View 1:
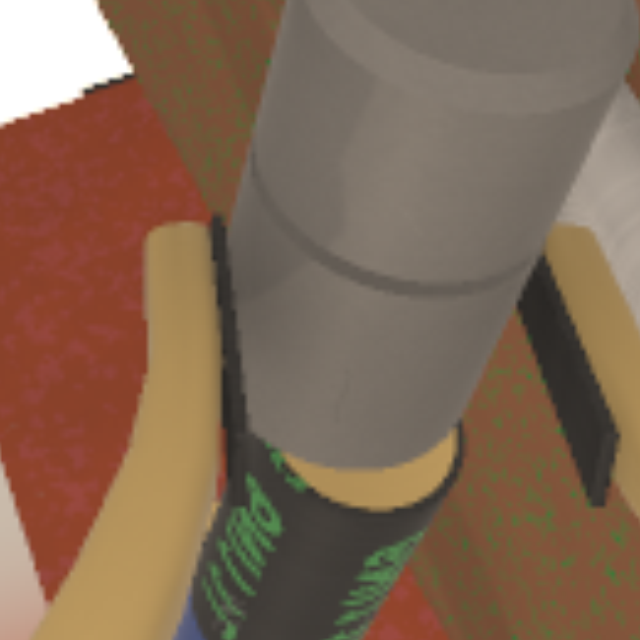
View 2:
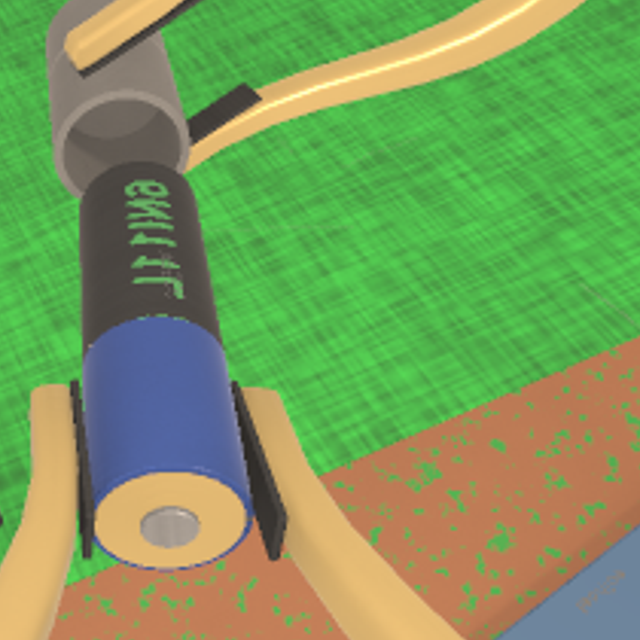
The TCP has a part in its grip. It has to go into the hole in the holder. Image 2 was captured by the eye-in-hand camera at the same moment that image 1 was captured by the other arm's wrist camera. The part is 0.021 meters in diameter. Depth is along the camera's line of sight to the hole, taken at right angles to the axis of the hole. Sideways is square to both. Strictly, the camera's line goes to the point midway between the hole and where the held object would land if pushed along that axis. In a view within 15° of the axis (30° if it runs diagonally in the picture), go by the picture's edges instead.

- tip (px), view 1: [362, 421]
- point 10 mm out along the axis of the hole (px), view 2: [126, 181]
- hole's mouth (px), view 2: [121, 152]
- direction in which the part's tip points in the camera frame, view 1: [0.12, -0.66, -0.74]
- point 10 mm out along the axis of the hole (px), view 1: [315, 410]
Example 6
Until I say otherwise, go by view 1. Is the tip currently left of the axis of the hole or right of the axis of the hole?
right
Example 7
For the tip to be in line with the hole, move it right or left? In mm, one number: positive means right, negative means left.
-4.6
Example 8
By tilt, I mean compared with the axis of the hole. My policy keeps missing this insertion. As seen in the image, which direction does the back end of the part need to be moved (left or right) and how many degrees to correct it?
Right, 1.9 degrees
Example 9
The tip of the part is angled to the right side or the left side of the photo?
It is angled to the right side.
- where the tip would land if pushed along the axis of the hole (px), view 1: [391, 352]
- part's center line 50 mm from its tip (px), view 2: [157, 409]
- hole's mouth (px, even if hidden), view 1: [337, 352]
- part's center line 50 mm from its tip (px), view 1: [264, 628]
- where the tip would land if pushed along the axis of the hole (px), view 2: [130, 175]
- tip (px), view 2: [137, 211]
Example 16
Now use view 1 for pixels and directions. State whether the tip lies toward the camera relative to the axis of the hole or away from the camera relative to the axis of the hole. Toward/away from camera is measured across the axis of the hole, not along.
away
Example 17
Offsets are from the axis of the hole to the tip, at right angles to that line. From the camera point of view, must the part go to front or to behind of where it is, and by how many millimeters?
To front, 2.4 mm
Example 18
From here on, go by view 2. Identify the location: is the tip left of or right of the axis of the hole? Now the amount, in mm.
right, 0.9 mm
